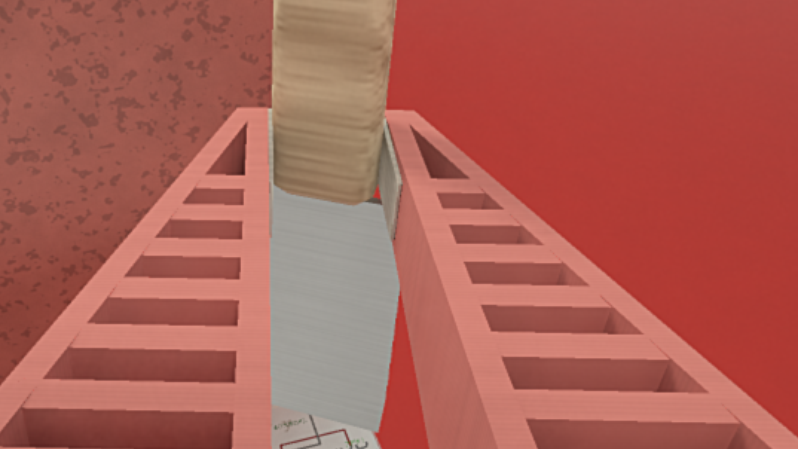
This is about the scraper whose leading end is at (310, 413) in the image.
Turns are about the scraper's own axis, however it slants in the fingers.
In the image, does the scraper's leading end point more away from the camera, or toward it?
Away
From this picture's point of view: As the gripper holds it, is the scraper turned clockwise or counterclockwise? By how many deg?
17.5° clockwise
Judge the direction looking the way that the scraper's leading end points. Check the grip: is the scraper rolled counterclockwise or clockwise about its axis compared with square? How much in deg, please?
17.5° clockwise
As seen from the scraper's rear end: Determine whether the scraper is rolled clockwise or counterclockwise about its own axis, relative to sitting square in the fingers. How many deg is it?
17.5° clockwise
